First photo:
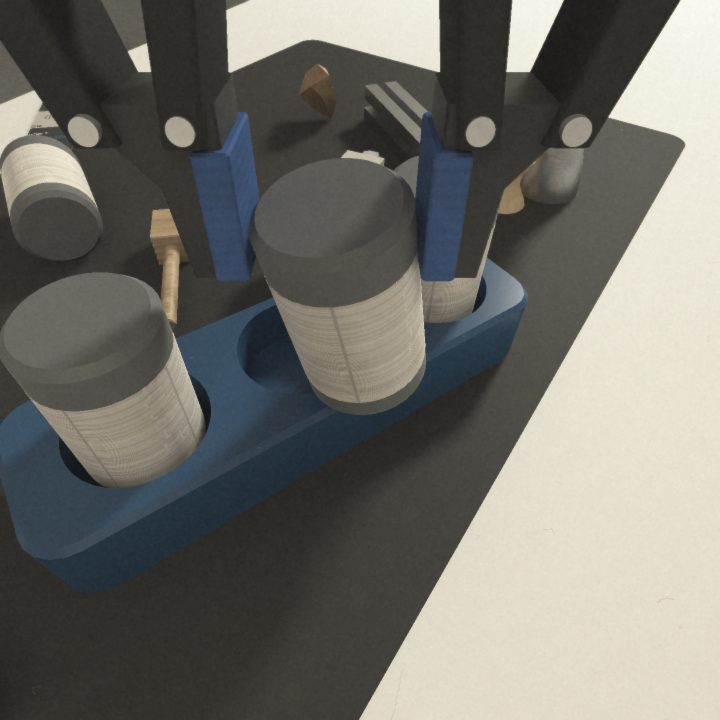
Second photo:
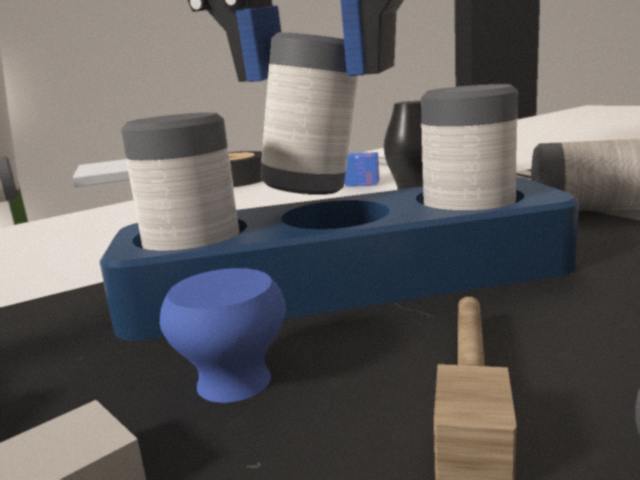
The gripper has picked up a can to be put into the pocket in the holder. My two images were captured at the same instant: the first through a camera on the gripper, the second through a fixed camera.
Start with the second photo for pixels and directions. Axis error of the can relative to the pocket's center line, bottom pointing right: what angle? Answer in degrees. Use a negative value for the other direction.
-11
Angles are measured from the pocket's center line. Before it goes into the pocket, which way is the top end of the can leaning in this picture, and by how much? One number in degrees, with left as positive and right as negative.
-11°
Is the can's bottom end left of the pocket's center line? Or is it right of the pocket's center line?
left
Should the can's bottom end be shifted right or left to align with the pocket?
right
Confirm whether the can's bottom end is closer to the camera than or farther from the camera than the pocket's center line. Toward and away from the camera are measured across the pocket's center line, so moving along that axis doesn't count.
farther
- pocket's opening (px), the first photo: (301, 343)
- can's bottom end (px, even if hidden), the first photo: (366, 366)
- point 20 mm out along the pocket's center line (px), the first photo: (296, 294)
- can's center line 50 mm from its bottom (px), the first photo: (333, 228)
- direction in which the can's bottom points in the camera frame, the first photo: [0.15, 0.57, 0.81]
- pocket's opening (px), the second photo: (334, 213)
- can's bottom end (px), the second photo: (301, 186)
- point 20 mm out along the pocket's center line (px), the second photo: (330, 158)
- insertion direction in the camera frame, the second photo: [0.08, 0.95, 0.30]
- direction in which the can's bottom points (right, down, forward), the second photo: [-0.11, 0.95, 0.28]
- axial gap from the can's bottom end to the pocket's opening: 6.4 mm
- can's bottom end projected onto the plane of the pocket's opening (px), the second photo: (303, 202)
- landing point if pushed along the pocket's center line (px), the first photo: (366, 380)
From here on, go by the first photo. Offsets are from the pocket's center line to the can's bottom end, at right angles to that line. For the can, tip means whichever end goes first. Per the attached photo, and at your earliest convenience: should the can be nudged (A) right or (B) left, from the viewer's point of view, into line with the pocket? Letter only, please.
B
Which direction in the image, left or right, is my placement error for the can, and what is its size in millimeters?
Right, 19.2 mm
